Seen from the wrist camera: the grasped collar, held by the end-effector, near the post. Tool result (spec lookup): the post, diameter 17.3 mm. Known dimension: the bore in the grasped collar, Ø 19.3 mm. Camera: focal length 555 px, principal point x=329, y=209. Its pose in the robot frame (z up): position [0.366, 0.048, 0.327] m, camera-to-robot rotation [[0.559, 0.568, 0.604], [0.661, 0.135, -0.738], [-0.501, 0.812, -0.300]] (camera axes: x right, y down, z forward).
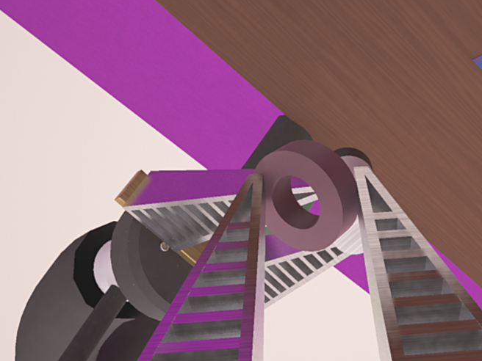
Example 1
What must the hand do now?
Tilt the grasped collar's tail end 33° right, pivoting on its leading end. Move the grasped collar 13 mm right and 24 mm to the far side. Then guide it straight on.
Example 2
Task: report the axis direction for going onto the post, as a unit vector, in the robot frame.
[0.27, -0.73, -0.63]
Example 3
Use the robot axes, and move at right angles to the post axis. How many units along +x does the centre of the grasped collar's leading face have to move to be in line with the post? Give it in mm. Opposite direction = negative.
27
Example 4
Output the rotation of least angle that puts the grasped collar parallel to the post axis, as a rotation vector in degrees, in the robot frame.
[-26, 6, -18]
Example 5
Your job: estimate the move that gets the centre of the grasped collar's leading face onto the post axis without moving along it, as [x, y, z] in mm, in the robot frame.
[26.8, 4.5, 6.1]
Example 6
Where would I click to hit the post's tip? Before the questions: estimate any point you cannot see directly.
x=354, y=234
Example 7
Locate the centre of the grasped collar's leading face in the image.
x=314, y=189
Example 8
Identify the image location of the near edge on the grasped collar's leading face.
x=310, y=140
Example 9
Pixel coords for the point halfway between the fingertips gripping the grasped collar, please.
x=309, y=181
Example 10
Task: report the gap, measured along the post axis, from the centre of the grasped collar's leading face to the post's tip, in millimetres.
10
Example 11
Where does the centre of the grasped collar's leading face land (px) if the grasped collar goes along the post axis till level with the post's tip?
x=314, y=178
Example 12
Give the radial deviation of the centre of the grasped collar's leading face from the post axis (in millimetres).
28
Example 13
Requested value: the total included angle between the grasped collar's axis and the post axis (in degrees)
33
